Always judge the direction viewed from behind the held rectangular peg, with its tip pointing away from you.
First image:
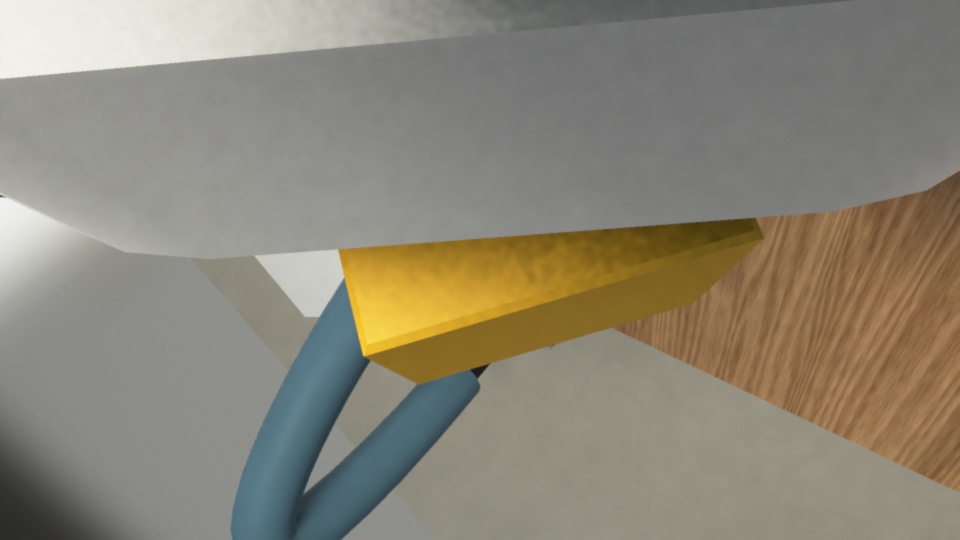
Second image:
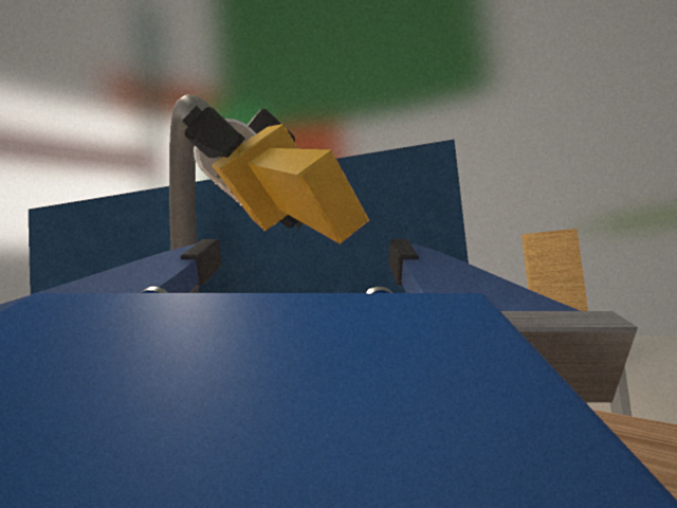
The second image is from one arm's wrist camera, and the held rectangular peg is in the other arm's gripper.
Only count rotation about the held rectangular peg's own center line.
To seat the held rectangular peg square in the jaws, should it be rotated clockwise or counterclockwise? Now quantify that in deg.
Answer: 12° clockwise
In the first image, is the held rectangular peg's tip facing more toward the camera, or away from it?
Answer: Away
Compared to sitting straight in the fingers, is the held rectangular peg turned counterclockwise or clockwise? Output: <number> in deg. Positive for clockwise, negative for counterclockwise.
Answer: -12
